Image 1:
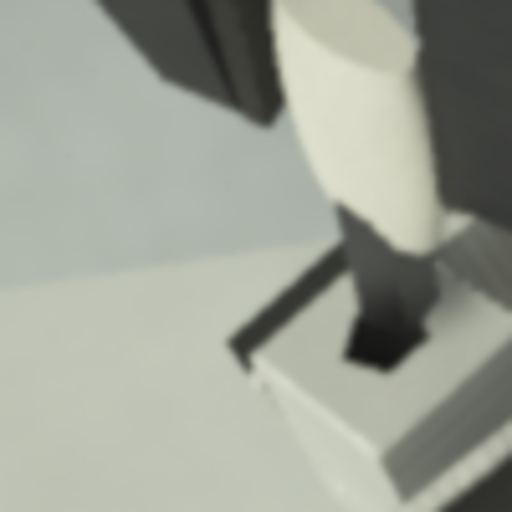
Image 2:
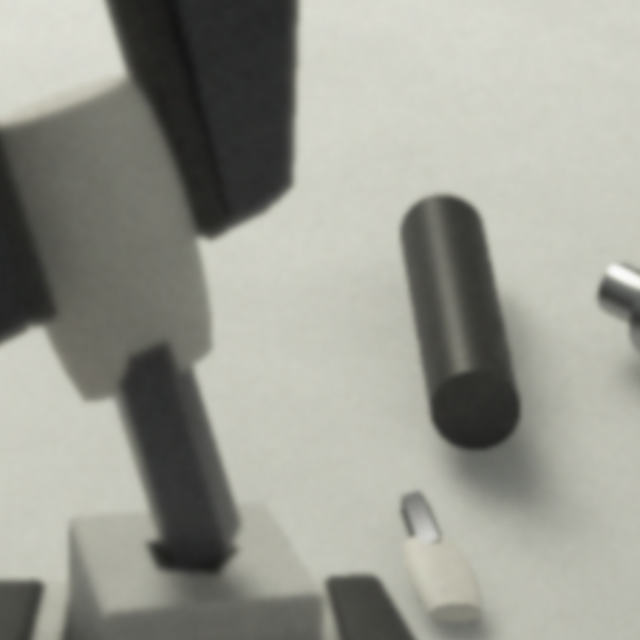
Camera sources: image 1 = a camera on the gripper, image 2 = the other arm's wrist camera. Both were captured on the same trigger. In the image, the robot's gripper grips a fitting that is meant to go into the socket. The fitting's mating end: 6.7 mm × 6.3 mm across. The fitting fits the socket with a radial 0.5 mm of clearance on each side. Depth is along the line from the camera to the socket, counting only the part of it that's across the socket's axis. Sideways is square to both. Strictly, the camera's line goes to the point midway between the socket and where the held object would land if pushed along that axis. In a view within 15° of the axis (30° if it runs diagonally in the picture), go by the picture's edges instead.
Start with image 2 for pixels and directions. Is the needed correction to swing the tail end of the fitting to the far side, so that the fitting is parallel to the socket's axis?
Yes

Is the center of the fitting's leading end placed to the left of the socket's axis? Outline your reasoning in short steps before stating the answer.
Tip at (202, 544), socket at (191, 552)
Gap along the axis ≈ 2.0 mm
Pushed straight in, it lands at (201, 567)
Its miss has a component of 10.9 px right
Scale that way ≈ 12.65 px/mm
Offset = 10.9 / 12.65 = 0.9 mm
So: No

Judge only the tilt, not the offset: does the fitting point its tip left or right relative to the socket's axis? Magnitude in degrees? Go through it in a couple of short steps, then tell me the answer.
Tip at (202, 544)
30 mm back along its center line: (91, 194)
If it were straight, that would be at (212, 171)
The difference has a component of 119.6 px left
At about 13.37 px/mm, that's 119.6 / 13.37 = 8.9 mm
Its tail end leans asin(8.9 / 30) = 17° that way, so its tip points right
So: 17° right

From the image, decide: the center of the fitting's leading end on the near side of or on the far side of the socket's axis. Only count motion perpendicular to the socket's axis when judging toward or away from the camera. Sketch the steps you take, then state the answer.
Image 2: tip at (202, 544), socket at (191, 552)
Image 1: tip at (398, 301), socket at (384, 337)
Let g be the gap along the axis, d the offset away from image 2's camera, and s the offset to the right in image 2
s ≈ 0.9 mm
In image 2 it looks 0.7 mm out along the axis: 0.89 g + 0.45 d = 0.7
In image 1 it looks 2.3 mm across the axis (right is positive): -0.99 d - 0.13 s = 2.3
Solving: g = 2.0 mm, d = -2.4 mm
So: Near side

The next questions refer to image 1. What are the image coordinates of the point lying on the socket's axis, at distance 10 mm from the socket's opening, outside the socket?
(346, 258)

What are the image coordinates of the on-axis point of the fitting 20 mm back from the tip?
(373, 171)

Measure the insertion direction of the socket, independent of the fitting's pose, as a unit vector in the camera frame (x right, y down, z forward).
[0.22, 0.56, 0.80]

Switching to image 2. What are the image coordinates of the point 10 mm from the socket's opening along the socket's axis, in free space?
(194, 434)

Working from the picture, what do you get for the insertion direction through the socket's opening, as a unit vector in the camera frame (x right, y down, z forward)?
[-0.02, 0.99, 0.17]

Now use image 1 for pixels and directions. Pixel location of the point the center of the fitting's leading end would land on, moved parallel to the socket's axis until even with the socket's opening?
(405, 316)

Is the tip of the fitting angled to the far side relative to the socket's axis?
Yes

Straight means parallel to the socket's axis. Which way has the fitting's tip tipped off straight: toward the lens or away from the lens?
Away from the lens, by 17°.
